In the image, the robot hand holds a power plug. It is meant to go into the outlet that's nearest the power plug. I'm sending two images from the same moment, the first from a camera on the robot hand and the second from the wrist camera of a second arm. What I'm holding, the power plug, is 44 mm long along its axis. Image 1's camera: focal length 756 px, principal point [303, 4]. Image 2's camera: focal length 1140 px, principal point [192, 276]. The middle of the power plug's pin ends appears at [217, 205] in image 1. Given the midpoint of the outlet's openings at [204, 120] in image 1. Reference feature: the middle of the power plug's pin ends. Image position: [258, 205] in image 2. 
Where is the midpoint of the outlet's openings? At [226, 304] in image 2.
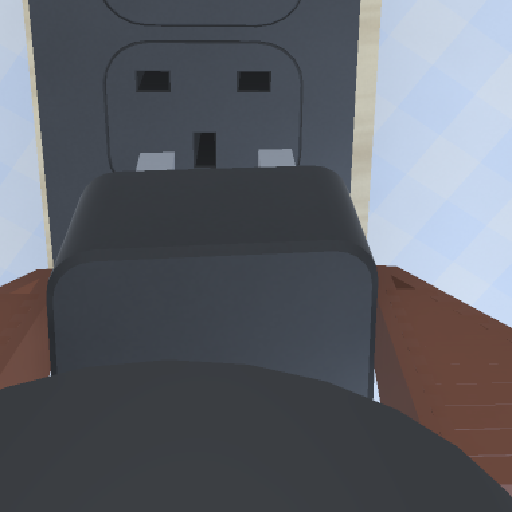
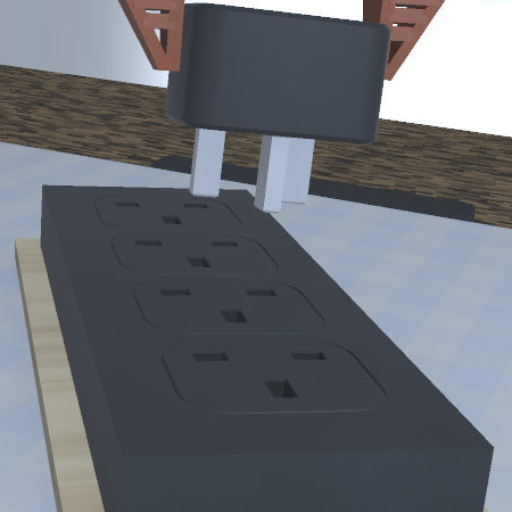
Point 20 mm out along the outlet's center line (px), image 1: [196, 167]
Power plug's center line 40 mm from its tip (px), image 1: [216, 339]
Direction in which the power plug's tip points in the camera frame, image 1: [-0.11, -0.21, 0.97]
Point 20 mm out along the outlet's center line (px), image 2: [233, 225]
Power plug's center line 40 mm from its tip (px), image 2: [279, 30]
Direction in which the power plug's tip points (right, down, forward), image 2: [-0.11, 0.97, 0.20]
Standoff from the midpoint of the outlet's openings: 26.3 mm
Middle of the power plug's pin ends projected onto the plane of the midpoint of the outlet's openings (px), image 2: [248, 311]
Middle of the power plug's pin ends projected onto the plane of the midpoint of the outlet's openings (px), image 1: [224, 138]
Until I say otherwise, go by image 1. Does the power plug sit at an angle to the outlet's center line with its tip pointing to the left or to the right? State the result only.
Left
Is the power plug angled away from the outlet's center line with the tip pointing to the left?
Yes
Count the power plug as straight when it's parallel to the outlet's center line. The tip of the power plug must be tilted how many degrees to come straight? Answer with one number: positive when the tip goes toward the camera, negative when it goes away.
+6.7°
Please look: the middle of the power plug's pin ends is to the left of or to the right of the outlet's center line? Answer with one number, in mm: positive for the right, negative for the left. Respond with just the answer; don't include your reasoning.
4.9
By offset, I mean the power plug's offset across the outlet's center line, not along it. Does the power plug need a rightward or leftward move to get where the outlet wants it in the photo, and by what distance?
Leftward, 4.9 mm
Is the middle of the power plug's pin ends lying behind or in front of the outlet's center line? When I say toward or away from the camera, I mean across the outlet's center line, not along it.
Behind
